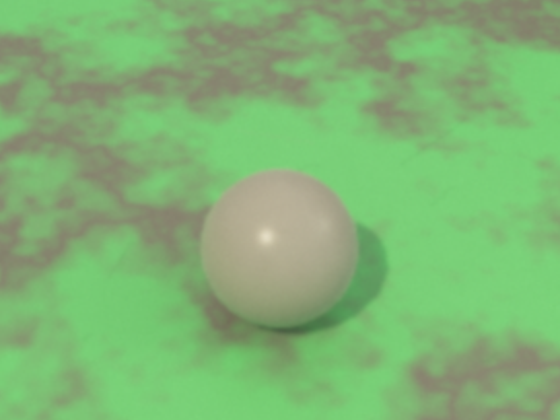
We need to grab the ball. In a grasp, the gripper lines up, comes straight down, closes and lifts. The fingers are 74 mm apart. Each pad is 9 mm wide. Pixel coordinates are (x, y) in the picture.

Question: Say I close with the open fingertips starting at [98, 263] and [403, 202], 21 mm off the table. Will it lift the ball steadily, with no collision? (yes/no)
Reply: yes
